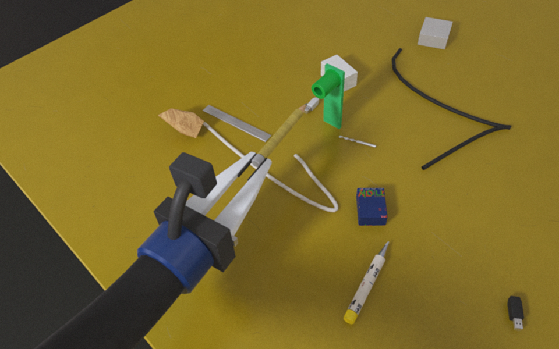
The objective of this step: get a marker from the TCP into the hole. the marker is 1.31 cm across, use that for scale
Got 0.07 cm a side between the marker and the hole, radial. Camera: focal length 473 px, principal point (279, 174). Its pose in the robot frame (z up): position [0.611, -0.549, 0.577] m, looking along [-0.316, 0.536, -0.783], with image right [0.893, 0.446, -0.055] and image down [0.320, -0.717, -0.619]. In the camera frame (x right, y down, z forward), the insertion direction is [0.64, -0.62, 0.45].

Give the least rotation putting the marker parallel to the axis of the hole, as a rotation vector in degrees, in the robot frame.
[2, 0, -8]

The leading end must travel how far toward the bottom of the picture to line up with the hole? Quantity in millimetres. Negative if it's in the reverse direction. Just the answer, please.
-2.0

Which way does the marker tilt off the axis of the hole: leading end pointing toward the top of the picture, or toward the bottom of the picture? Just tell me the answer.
Up

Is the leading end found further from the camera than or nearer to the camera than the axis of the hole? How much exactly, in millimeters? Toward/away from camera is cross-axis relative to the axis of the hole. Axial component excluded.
Hard to tell from this view: probably between 3.0 mm nearer and 8.0 mm further. I'd look again from closer, or from another side.

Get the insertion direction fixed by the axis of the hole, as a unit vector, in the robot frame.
[0.23, 0.97, 0.00]

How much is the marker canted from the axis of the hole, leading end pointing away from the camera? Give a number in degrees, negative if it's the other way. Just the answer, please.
6
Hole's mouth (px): (318, 91)
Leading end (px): (307, 103)
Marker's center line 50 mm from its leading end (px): (288, 125)
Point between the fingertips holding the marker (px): (261, 156)
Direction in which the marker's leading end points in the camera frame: [0.53, -0.66, 0.53]
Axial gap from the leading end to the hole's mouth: 26.7 mm
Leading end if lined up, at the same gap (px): (306, 101)
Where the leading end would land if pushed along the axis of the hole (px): (318, 93)
